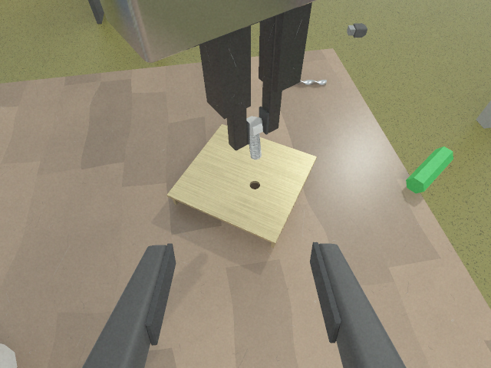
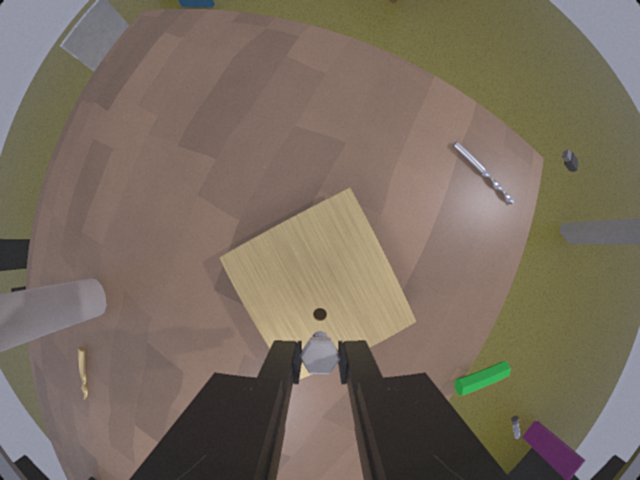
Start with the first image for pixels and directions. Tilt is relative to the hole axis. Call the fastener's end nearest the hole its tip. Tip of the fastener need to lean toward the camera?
No
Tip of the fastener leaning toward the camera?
Yes
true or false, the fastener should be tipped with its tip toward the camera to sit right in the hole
false
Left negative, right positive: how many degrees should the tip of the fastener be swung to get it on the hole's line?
-6°
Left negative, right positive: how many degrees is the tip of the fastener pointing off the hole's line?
6°
